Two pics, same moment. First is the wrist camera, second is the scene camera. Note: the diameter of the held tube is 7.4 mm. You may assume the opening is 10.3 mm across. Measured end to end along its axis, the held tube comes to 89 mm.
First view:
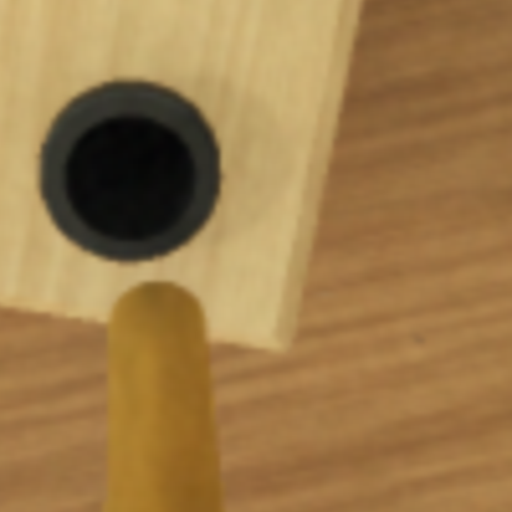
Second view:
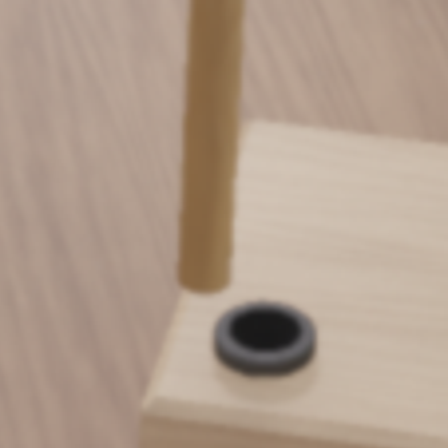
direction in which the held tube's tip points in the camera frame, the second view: [-0.03, 0.85, 0.53]
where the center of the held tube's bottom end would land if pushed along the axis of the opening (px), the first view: (156, 279)
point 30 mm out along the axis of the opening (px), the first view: (129, 323)
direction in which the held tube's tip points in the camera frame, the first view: [-0.01, -0.23, 0.97]
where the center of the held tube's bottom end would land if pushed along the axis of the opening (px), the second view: (203, 337)
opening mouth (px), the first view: (130, 178)
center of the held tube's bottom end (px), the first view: (157, 327)
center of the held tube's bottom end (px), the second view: (204, 278)
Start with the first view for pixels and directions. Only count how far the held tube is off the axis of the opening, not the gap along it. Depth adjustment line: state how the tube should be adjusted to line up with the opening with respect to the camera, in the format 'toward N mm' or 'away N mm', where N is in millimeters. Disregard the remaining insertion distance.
toward 8 mm
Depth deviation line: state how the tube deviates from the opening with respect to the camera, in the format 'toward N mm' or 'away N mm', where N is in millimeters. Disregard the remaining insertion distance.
away 8 mm
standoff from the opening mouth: 10 mm
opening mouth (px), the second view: (265, 330)
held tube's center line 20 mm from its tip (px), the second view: (209, 156)
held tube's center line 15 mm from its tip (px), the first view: (160, 404)
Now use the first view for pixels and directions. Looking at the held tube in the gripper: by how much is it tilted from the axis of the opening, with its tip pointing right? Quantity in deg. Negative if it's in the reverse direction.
-0.3
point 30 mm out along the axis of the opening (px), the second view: (270, 148)
